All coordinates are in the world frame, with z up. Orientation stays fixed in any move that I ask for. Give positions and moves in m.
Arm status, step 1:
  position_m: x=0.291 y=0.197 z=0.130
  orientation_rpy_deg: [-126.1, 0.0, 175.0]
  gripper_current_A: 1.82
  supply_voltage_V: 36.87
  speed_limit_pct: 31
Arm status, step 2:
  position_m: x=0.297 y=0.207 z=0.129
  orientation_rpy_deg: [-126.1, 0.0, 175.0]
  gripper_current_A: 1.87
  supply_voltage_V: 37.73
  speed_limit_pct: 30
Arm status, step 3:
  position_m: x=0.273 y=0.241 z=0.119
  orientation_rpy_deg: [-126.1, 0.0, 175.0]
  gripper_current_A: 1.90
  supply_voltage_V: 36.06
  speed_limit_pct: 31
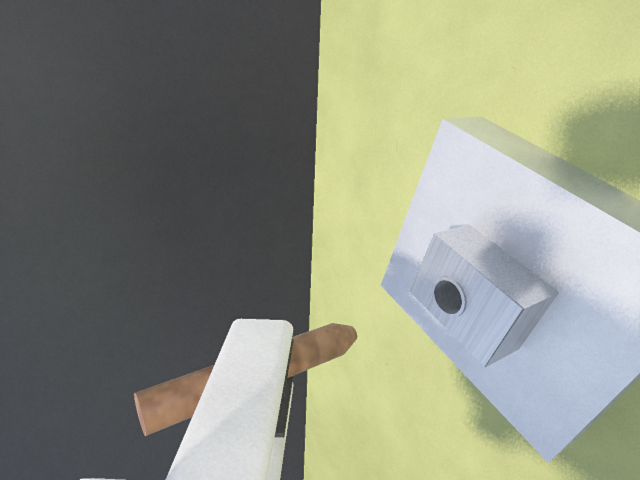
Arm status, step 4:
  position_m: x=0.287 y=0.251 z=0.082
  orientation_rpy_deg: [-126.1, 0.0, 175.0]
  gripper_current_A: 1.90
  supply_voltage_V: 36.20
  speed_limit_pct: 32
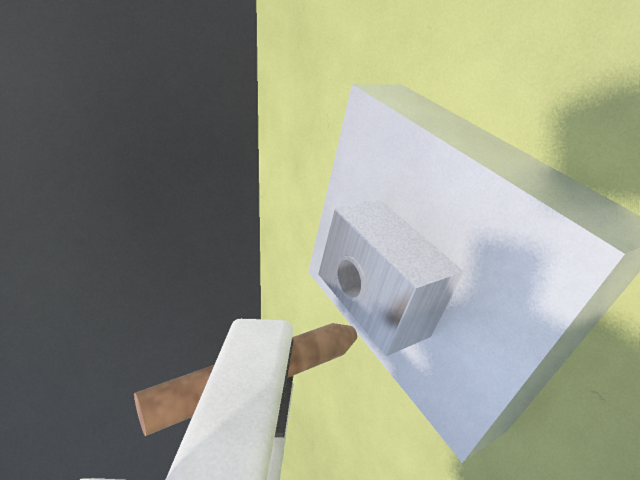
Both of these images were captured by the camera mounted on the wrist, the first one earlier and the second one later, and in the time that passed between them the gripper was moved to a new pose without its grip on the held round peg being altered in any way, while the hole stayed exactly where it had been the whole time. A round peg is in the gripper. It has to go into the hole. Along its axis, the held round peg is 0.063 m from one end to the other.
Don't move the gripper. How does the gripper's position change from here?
x=0.000 y=0.000 z=0.000
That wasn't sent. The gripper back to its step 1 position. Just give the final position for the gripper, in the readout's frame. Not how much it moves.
x=0.291 y=0.197 z=0.130
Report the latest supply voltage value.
36.20 V
